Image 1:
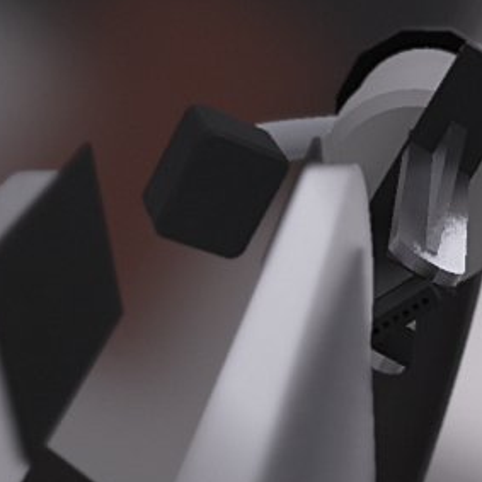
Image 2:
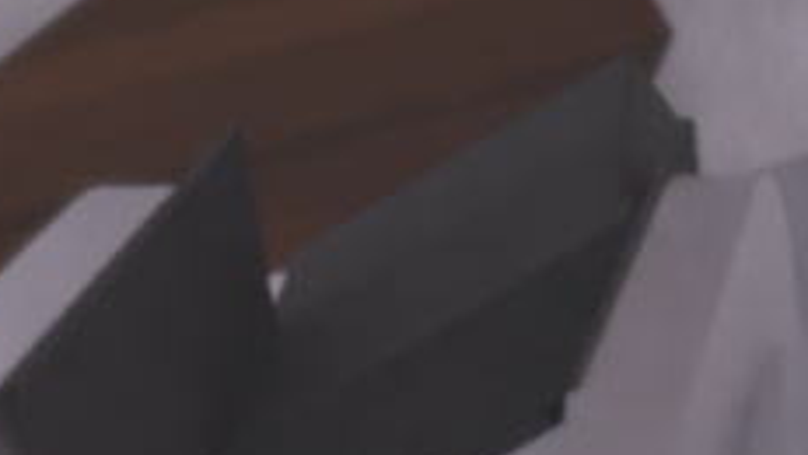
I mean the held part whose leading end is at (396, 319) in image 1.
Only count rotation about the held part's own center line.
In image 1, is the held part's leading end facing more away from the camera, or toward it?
Toward

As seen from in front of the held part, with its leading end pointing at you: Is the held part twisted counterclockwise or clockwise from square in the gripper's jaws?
Clockwise

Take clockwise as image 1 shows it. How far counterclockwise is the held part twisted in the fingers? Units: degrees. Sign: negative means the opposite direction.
-28
